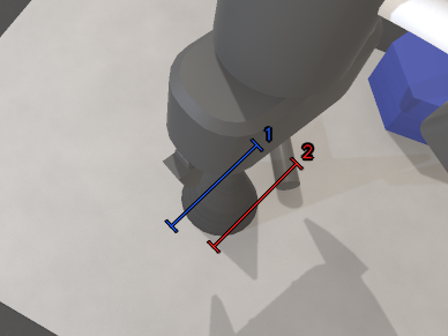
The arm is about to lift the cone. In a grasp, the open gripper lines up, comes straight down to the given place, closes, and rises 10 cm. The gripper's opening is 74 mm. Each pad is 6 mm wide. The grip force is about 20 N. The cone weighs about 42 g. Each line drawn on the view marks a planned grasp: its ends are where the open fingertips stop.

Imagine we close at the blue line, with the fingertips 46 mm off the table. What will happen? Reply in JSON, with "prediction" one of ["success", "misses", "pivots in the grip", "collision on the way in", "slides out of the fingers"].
{"prediction": "success"}
